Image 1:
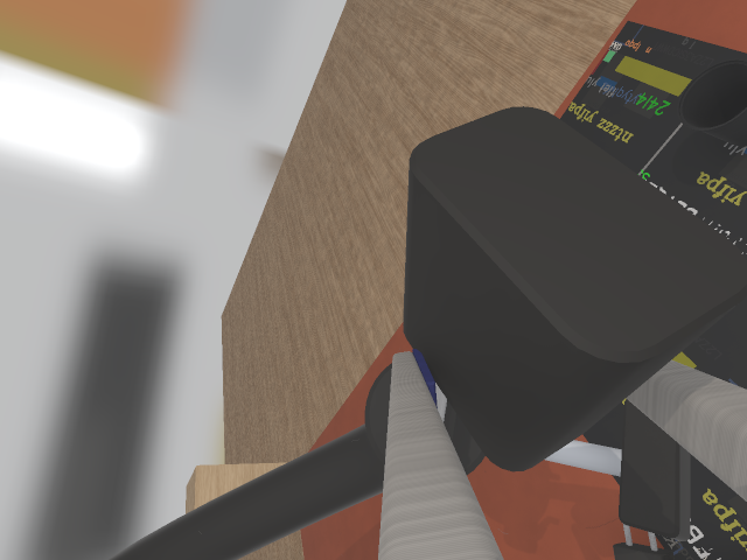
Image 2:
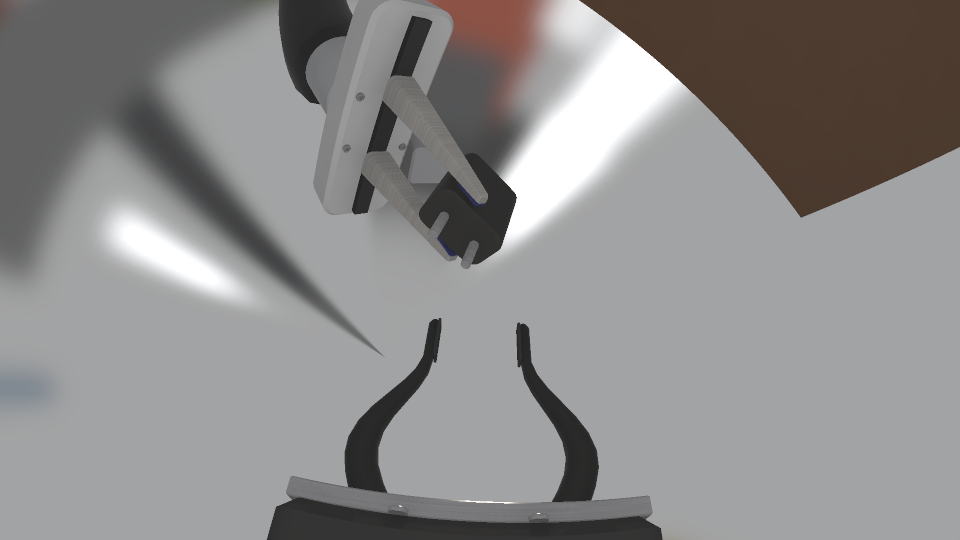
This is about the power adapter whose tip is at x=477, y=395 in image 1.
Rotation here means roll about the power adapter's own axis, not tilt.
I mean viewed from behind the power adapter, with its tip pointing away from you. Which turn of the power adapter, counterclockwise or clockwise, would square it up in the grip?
clockwise
